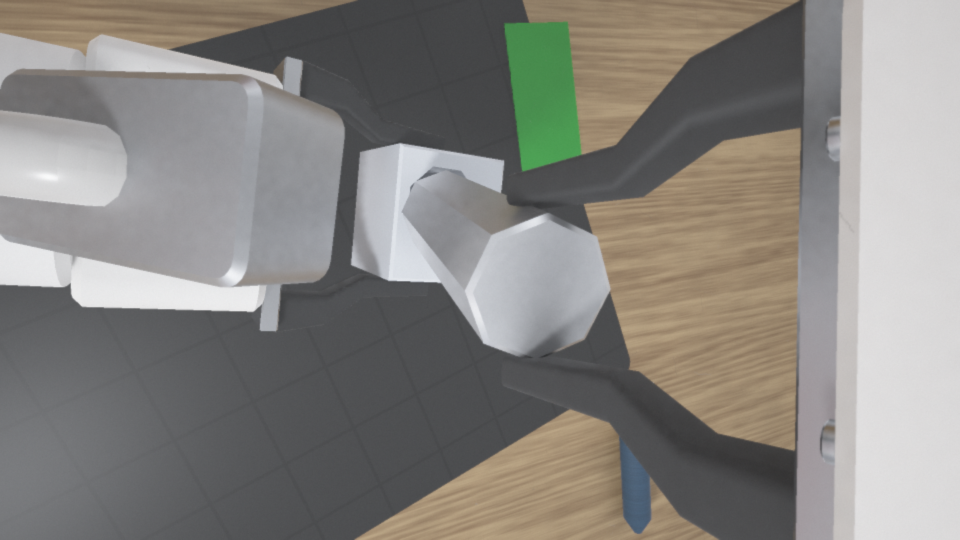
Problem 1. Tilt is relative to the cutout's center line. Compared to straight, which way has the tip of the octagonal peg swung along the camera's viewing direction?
Away from the camera
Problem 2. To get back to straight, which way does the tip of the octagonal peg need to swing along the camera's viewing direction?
Toward the camera
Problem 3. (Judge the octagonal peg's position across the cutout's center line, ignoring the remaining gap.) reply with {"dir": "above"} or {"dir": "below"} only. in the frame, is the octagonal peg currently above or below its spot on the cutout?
{"dir": "below"}
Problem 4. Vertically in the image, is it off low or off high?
Low
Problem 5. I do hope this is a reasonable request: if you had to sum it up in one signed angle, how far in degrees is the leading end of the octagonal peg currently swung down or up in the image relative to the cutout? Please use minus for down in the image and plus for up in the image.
+8°
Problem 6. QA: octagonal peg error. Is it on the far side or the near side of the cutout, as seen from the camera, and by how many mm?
Near side, 4.9 mm
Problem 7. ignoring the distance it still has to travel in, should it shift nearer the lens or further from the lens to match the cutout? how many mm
further from the lens, 4.9 mm
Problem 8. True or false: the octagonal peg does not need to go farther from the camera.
False
